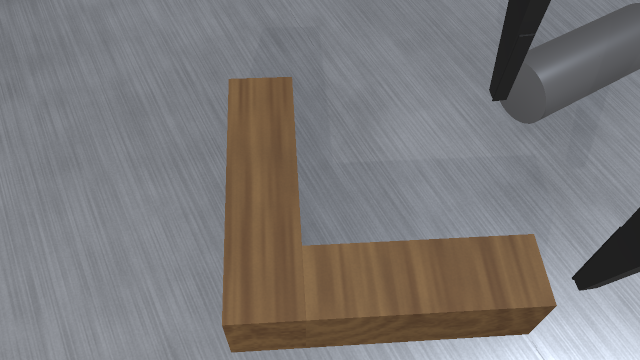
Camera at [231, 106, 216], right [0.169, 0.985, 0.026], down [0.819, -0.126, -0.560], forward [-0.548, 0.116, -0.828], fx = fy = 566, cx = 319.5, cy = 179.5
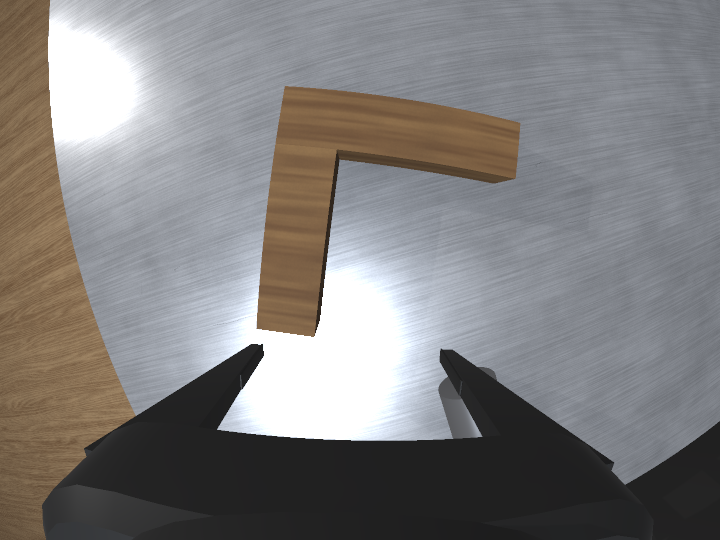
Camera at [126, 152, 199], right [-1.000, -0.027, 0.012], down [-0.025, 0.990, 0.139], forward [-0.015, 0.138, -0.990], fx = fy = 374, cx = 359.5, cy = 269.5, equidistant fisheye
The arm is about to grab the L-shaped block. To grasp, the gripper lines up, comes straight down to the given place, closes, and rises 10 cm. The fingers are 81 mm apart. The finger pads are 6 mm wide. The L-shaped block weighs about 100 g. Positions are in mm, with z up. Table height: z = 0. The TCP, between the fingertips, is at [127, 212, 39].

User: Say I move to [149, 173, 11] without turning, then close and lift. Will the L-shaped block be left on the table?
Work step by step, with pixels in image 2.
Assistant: Open fingertips: [234, 257] and [390, 261]
Their height above the table: 11 mm
Way in: clear.
The fingers overlap it by 18 mm from their tips.
Width at the pads: 28 mm
Once gripped, the pads press on it head-on.
Weight: about 100 g
Center of mass: [355, 179], 50 mm horizontally from the middle of where it's gripped
The pads can hold that.
Answer: No.

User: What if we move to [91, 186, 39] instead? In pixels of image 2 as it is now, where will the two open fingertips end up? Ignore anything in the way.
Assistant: [342, 296] and [517, 299]

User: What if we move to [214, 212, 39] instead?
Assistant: [109, 335] and [250, 349]
